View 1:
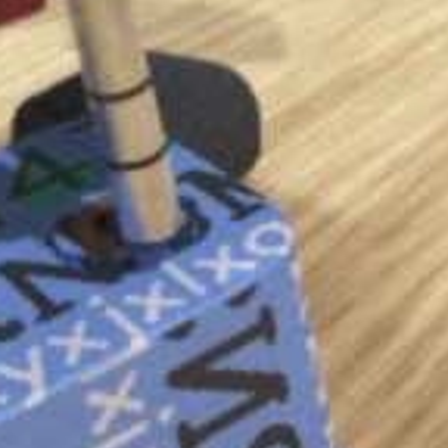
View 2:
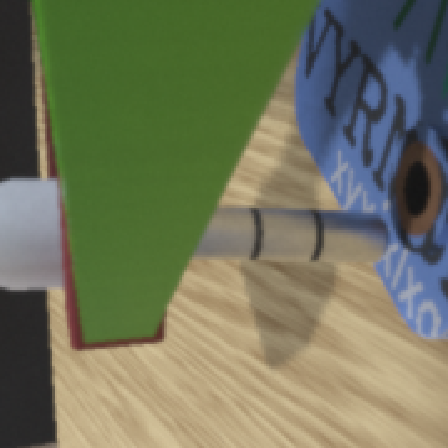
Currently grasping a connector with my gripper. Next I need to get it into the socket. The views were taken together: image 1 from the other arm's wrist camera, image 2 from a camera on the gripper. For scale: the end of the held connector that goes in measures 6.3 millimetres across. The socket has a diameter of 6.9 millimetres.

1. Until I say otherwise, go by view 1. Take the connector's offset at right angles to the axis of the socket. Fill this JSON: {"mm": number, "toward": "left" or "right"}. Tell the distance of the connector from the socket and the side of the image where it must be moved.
{"mm": 3, "toward": "left"}
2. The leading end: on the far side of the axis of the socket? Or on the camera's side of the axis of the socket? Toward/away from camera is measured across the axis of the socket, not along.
Camera's side
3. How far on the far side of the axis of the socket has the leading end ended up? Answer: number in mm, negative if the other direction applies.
-8
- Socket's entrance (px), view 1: x=125, y=218
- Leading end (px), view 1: x=153, y=232
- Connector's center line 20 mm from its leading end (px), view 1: x=111, y=55
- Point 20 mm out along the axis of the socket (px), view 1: x=83, y=49
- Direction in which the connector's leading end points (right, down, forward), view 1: [0.22, 0.93, 0.29]
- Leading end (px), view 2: x=381, y=238
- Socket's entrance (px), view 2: x=417, y=189
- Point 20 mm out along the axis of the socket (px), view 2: x=257, y=179
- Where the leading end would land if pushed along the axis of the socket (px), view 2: x=396, y=239
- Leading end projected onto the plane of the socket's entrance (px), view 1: x=157, y=250
